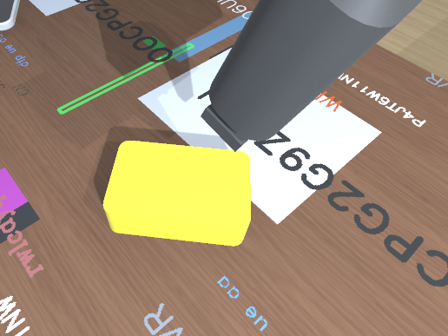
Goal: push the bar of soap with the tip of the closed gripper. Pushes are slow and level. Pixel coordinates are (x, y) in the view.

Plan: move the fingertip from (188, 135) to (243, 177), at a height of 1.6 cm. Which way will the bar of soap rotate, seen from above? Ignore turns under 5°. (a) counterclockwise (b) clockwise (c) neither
b
